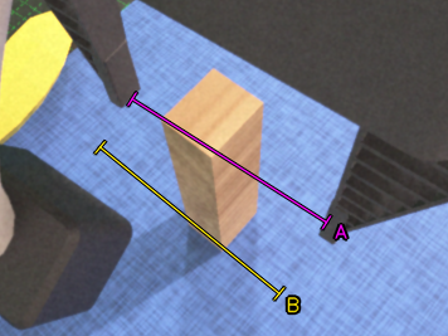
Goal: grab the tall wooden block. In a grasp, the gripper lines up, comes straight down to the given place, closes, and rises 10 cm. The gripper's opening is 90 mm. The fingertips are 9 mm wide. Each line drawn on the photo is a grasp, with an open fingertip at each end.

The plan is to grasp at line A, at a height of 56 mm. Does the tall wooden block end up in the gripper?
Yes.
